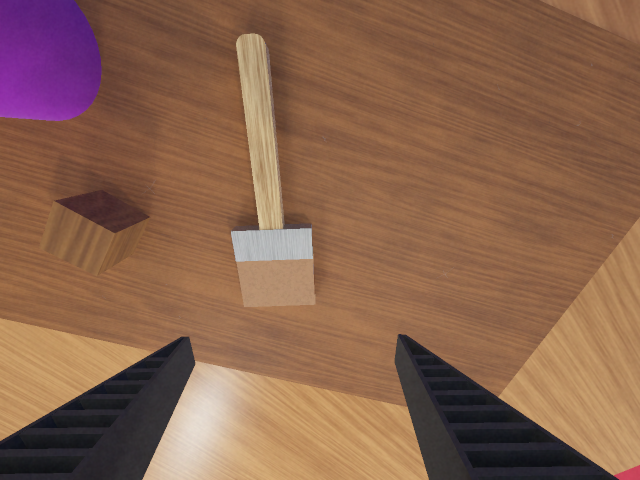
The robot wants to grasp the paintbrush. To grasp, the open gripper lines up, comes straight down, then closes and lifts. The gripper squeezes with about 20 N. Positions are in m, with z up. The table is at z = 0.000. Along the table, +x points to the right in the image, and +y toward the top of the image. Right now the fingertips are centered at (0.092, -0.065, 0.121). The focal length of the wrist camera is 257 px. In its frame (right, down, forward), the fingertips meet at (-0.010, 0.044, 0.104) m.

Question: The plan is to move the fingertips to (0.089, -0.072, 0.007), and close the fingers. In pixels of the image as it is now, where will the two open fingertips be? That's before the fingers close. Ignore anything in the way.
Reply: (252, 251) and (352, 250)

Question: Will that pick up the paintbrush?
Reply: No.

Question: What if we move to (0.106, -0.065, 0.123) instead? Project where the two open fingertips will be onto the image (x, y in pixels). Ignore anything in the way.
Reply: (223, 354) and (430, 352)

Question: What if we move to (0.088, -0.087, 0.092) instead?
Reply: (215, 339) and (367, 337)

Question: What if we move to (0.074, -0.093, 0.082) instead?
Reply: (199, 335) and (340, 334)
